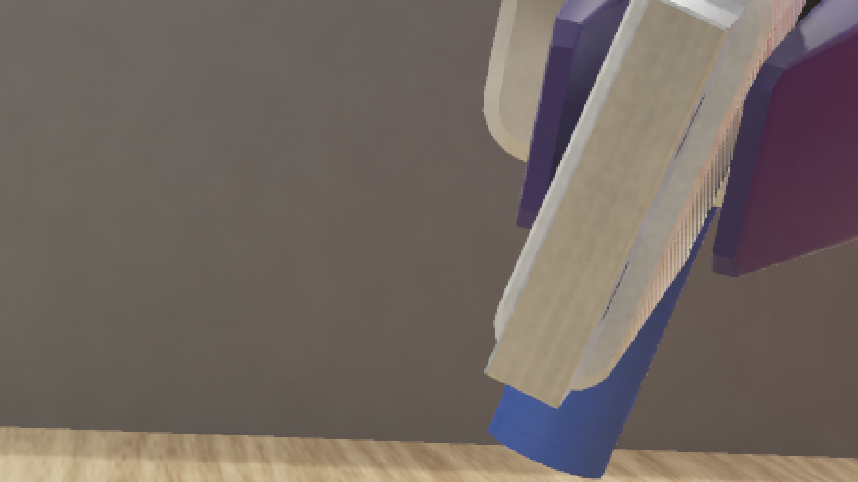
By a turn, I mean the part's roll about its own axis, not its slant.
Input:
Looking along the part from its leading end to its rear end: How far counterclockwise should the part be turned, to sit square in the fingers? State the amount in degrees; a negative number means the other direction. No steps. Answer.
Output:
13
